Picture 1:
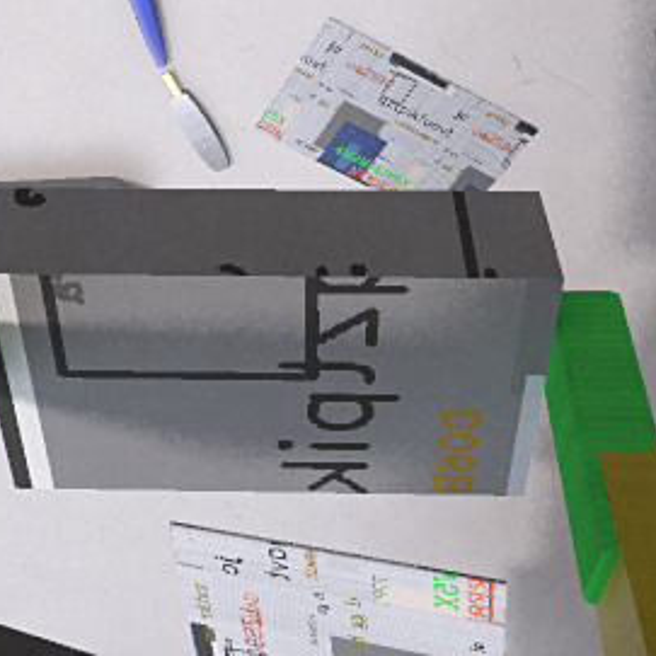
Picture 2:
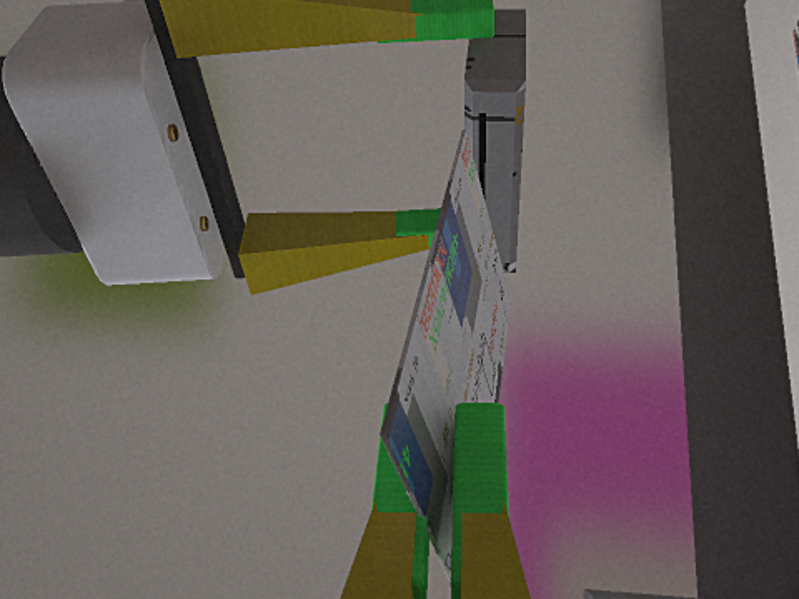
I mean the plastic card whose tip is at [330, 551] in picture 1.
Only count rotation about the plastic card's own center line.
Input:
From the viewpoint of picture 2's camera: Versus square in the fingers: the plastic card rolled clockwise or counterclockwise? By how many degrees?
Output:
counterclockwise, 13 degrees
